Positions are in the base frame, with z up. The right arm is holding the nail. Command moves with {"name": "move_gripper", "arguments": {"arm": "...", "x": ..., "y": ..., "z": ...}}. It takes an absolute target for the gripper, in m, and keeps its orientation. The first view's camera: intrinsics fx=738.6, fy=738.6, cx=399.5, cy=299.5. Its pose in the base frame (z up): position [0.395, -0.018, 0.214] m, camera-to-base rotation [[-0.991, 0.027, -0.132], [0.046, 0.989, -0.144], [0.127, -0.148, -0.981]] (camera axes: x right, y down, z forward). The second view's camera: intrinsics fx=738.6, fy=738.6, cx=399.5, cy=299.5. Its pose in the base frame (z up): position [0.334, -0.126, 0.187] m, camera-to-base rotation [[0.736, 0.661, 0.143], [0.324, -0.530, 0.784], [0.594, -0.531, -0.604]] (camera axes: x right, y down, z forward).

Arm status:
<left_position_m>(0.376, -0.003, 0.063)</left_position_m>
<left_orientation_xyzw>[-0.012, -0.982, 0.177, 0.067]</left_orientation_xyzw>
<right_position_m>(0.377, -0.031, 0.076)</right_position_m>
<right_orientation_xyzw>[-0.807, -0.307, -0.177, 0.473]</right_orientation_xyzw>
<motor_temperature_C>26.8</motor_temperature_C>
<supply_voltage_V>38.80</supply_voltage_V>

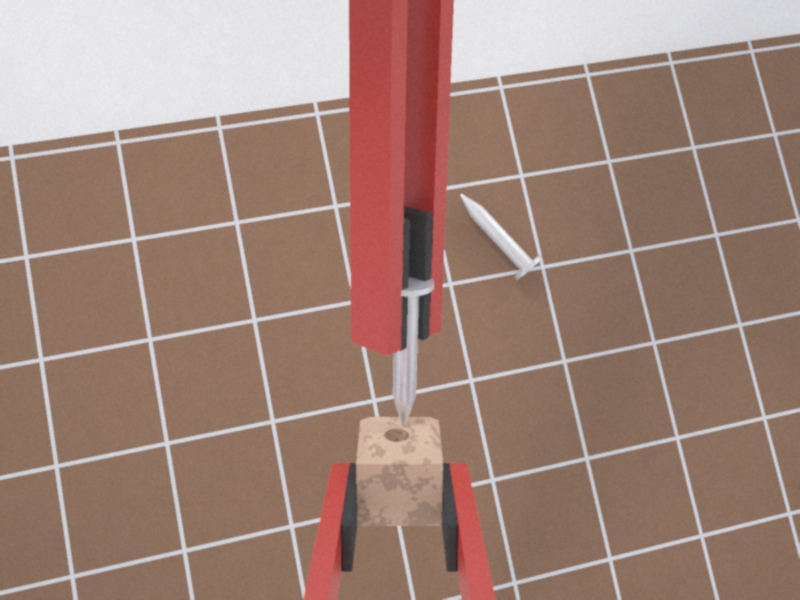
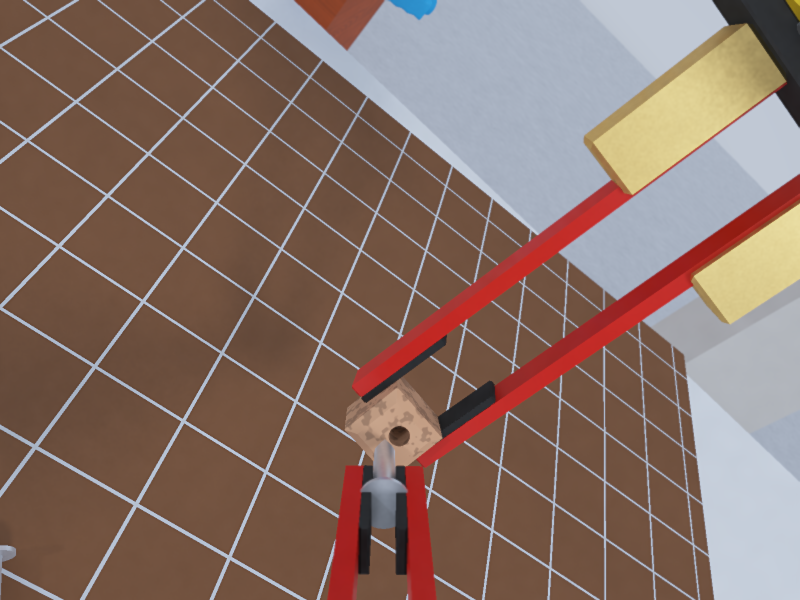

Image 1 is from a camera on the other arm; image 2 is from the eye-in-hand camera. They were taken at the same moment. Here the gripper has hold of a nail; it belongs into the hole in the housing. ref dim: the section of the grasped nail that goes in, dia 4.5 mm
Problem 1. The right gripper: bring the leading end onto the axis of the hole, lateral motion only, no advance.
{"name": "move_gripper", "arguments": {"arm": "right", "x": 0.379, "y": -0.030, "z": 0.079}}
